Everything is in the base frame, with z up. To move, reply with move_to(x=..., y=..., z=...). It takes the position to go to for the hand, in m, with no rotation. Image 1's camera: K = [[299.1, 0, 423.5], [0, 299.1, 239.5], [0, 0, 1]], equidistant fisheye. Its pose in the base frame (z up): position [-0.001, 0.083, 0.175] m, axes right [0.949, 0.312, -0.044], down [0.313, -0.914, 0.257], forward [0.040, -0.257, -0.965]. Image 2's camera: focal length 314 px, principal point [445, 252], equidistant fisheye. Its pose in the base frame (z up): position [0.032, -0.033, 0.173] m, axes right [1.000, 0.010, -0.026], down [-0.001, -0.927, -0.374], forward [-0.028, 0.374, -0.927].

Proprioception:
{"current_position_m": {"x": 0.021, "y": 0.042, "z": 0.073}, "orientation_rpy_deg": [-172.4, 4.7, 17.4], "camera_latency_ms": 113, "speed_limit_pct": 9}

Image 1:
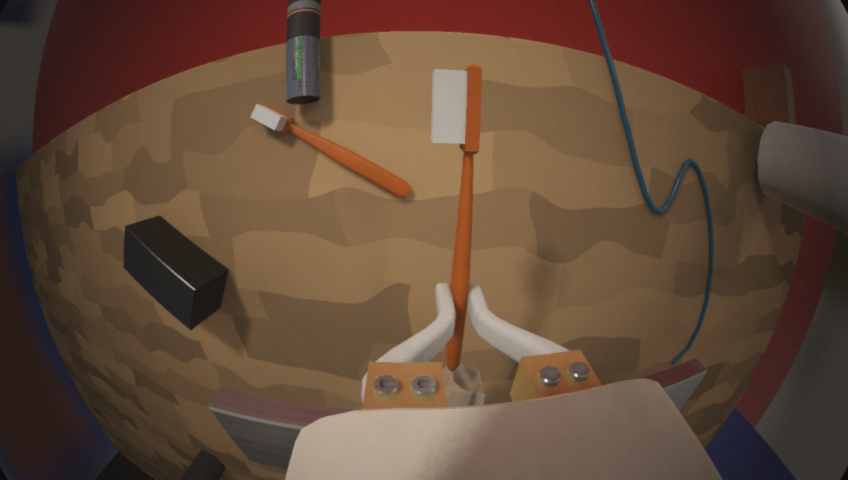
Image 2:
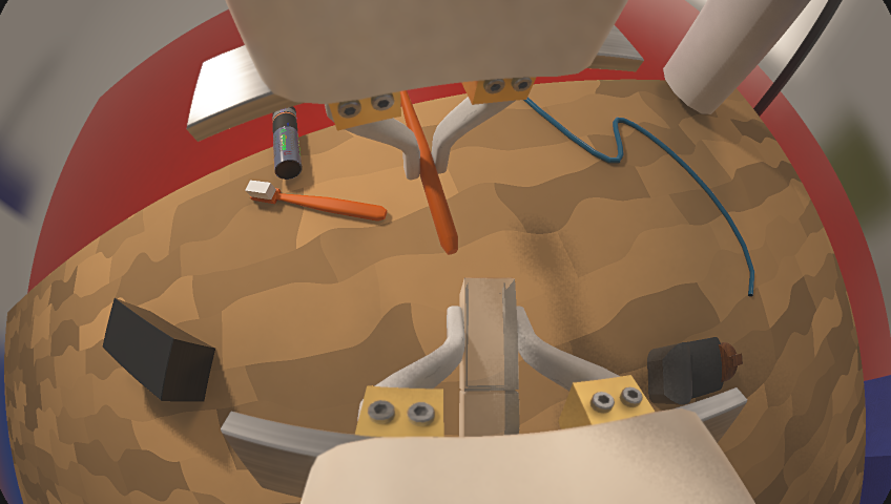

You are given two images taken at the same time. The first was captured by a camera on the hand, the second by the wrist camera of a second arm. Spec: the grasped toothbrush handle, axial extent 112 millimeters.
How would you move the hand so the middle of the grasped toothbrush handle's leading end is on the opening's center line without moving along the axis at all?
move_to(x=0.033, y=0.042, z=0.066)

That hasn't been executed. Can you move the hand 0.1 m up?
move_to(x=0.021, y=0.042, z=0.173)

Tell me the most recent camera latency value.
113 ms
